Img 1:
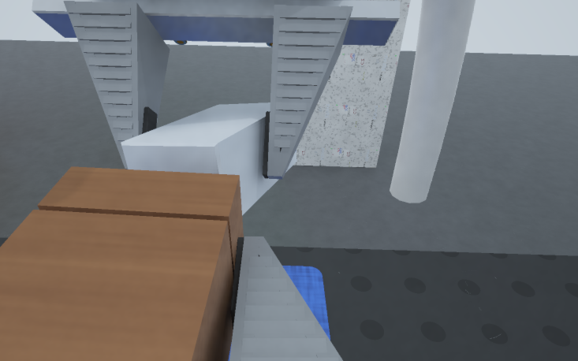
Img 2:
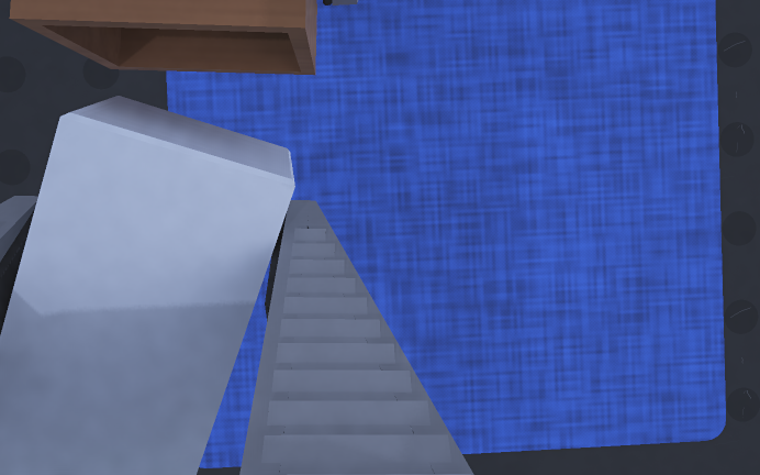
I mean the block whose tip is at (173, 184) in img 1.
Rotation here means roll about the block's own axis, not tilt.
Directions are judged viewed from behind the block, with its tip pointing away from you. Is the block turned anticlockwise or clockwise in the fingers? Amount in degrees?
8 degrees clockwise
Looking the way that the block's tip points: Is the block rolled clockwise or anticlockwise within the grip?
clockwise
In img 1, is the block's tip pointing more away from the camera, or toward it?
toward
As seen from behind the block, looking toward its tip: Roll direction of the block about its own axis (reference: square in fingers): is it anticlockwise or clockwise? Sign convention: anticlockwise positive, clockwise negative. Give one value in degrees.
-8
